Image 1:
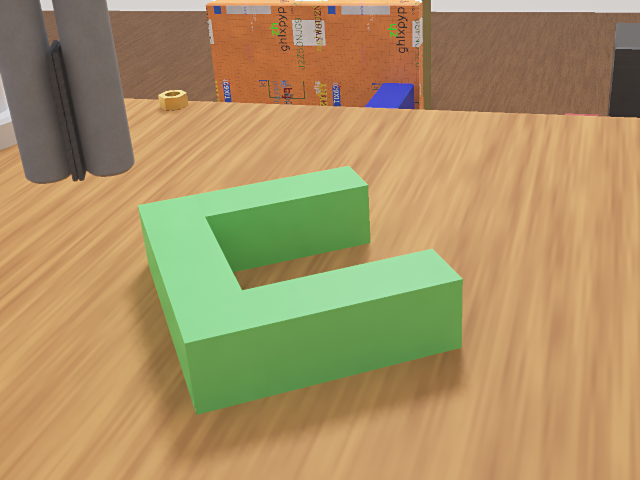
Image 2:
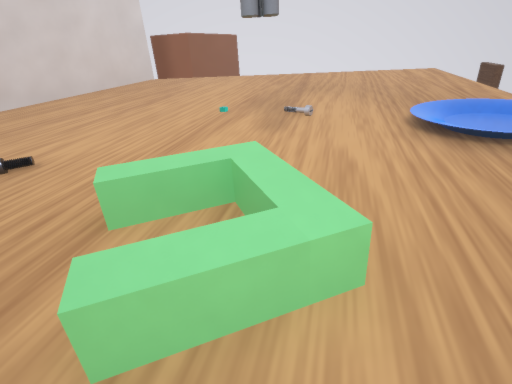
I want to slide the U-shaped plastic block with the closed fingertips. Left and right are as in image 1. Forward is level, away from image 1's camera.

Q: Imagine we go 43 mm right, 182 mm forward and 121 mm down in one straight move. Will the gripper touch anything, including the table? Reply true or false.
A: true
